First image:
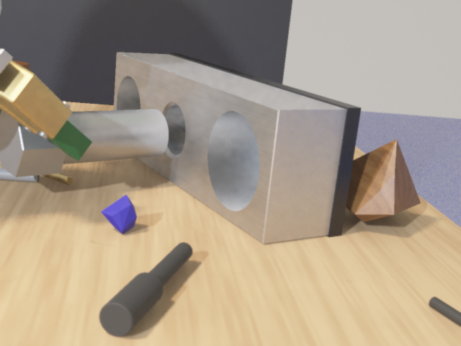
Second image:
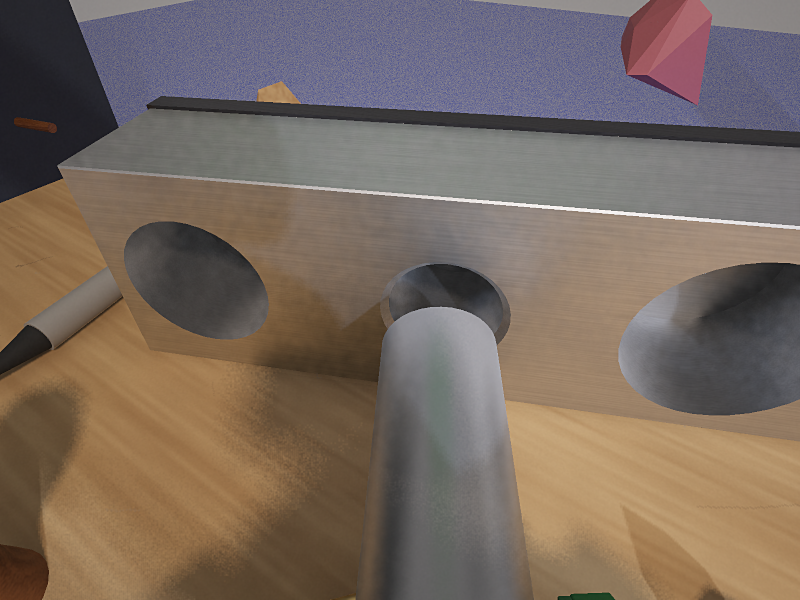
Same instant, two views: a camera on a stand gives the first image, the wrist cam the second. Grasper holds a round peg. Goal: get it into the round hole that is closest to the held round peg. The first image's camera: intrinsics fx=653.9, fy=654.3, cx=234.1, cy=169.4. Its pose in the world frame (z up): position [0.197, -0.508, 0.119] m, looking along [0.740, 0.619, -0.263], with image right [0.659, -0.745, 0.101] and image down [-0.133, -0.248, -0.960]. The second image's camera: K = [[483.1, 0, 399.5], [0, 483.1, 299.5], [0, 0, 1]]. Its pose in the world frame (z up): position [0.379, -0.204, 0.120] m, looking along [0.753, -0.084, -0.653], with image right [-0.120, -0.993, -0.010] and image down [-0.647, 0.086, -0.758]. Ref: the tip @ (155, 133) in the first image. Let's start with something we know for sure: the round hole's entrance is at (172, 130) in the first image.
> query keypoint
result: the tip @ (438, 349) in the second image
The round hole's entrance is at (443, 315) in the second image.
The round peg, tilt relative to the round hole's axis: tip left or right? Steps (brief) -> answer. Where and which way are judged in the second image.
Tip at (438, 349)
50 mm back along its center line: (442, 560)
If it were straight, that would be at (403, 556)
The difference has a component of 39.8 px right
At about 5.83 px/mm, that's 39.8 / 5.83 = 6.8 mm
Its back end leans asin(6.8 / 50) = 8° that way, so its tip points left
Answer: Left

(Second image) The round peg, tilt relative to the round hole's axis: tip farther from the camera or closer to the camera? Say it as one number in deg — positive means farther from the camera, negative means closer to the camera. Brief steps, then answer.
If it were straight, the round peg would be seen about 47° from end-on
It's seen about 46° from end-on
Its back end leans 47 - 46 = 1° closer to the camera, so its tip points farther from the camera
Answer: 1

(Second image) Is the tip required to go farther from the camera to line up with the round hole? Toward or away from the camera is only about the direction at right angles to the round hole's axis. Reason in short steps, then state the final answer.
The second image: tip at (438, 349), round hole at (443, 315)
The first image: tip at (155, 133), round hole at (172, 130)
Let g be the gap along the axis, d the offset away from the second image's camera, and s the offset to the right in the second image
s ≈ 0.2 mm
In the second image it looks 8.7 mm out along the axis: 0.68 g + 0.74 d = 8.7
In the first image it looks 1.5 mm across the axis (down is positive): 0.95 d + 0.31 s = 1.5
Solving: g = 11.1 mm, d = 1.5 mm
Answer: No
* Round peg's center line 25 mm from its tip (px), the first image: (118, 135)
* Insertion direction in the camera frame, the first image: [0.85, -0.05, 0.52]
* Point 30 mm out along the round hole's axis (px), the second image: (428, 405)
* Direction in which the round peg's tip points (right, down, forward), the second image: [0.05, -0.65, 0.76]
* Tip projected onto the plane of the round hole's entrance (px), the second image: (443, 319)
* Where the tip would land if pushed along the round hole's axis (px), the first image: (172, 132)

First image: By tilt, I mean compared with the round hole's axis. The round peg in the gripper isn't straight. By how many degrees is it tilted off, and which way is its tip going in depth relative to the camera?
8°, tip away from the camera
